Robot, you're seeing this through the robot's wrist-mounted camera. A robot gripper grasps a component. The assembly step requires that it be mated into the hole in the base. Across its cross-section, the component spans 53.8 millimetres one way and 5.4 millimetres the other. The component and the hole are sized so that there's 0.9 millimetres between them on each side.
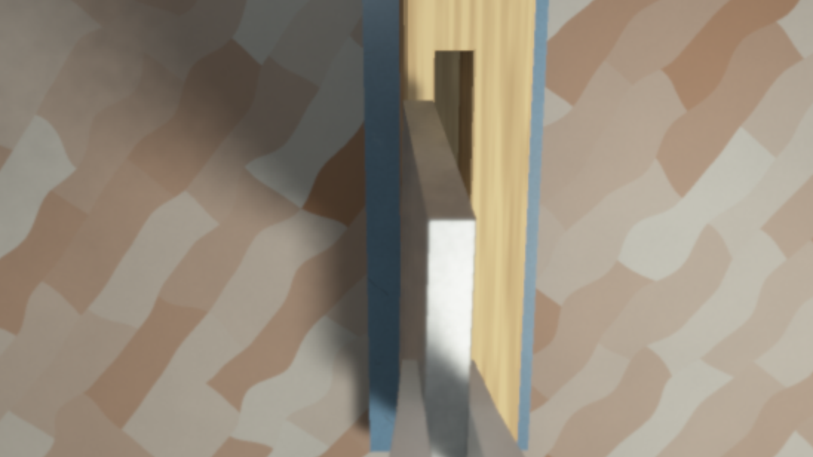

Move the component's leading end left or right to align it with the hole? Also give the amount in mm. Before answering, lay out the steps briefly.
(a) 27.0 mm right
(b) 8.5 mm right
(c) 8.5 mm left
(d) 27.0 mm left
Leading end at (415, 241), hole at (452, 198)
Gap along the axis ≈ 3.9 mm
Pushed straight in, it lands at (414, 235)
Its miss has a component of 44.3 px left
Scale that way ≈ 5.2 px/mm
Offset = 44.3 / 5.2 = 8.5 mm
Final answer: b
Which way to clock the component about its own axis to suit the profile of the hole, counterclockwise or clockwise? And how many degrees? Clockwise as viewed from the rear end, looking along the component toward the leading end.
Counterclockwise, 1°
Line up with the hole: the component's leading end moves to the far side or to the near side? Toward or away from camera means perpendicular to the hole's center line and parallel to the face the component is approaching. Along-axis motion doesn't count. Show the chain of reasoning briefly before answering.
Leading end at (415, 241), hole at (452, 198)
Gap along the axis ≈ 3.9 mm
Pushed straight in, it lands at (414, 235)
Its miss has a component of 28.4 px to the far side
Scale that way ≈ 4.97 px/mm
Offset = 28.4 / 4.97 = 5.7 mm
Final answer: Near side
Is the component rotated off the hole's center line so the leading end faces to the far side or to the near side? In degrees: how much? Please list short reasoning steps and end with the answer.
If it were straight, the component would be seen about 18° from end-on
It's seen about 18° from end-on
Its rear end leans 18 - 18 = 0°
Final answer: 0°
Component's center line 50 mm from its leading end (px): (431, 345)
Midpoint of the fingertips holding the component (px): (436, 384)
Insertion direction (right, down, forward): [0.01, -0.37, 0.93]
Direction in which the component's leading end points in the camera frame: [0.00, -0.36, 0.93]
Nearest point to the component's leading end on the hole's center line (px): (453, 204)
